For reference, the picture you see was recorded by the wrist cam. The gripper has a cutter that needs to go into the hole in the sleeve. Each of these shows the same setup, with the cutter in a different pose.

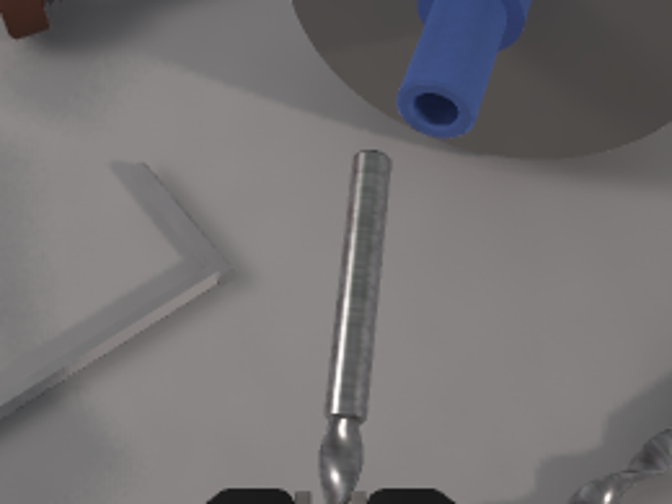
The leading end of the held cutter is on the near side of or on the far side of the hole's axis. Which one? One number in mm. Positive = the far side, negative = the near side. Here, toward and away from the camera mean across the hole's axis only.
3

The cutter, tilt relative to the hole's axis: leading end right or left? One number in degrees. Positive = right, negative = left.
-14

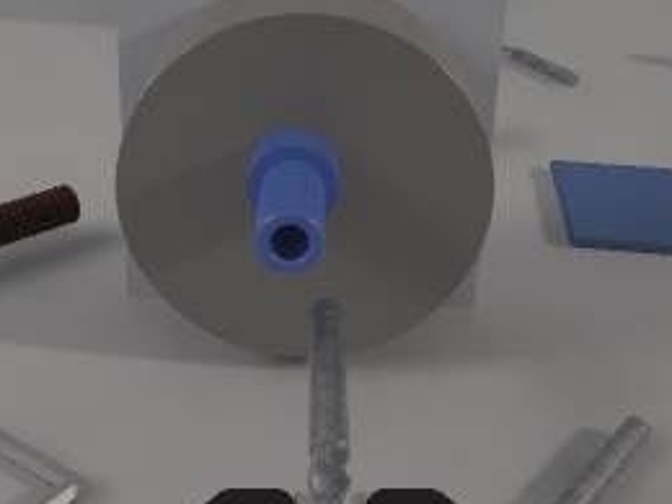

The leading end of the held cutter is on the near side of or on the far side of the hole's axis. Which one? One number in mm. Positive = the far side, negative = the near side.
8

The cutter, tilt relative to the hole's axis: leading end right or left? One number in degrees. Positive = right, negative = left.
0

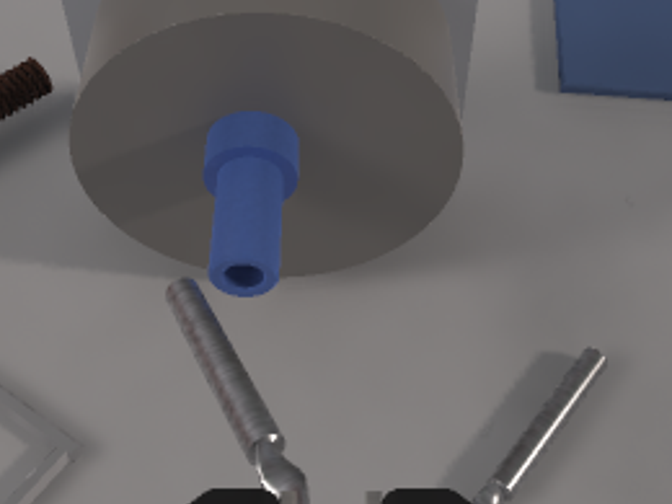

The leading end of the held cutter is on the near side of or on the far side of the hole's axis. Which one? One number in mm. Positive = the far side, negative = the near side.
-2

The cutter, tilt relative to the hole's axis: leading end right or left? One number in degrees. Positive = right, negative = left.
-23

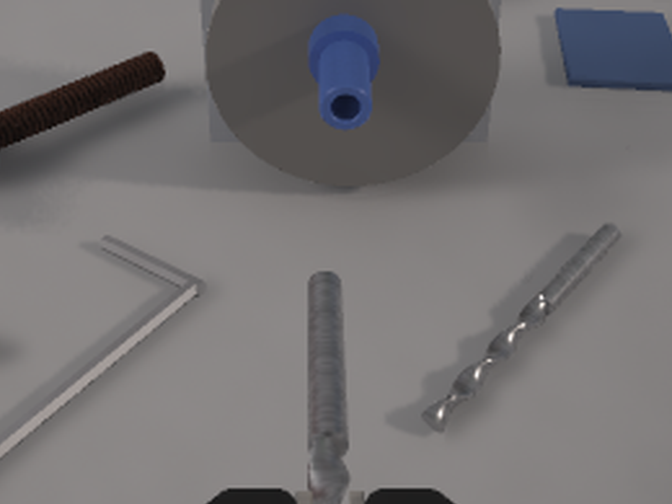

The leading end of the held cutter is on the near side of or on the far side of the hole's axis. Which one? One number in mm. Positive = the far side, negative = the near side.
-6

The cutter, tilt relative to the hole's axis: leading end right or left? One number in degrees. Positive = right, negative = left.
-1

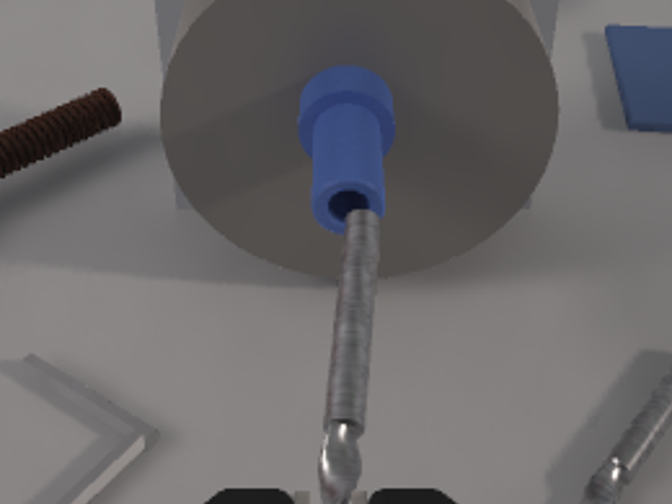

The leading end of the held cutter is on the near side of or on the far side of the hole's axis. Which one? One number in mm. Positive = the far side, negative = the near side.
-1

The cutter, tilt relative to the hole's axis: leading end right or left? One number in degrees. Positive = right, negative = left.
6

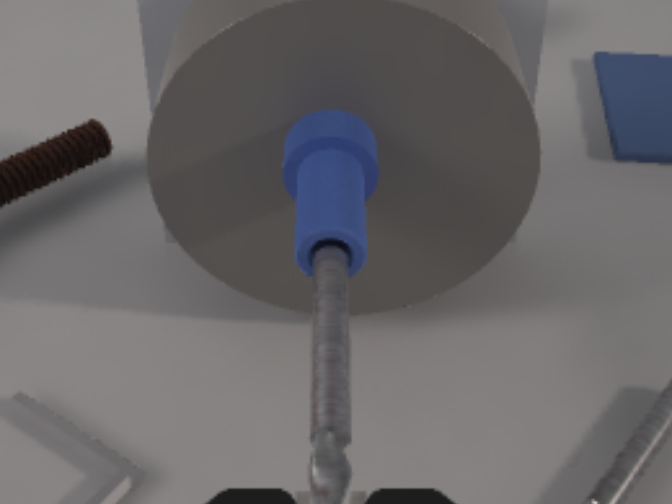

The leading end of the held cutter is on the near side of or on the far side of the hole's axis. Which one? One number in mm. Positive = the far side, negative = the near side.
0

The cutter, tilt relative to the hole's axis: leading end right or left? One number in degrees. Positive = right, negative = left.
0
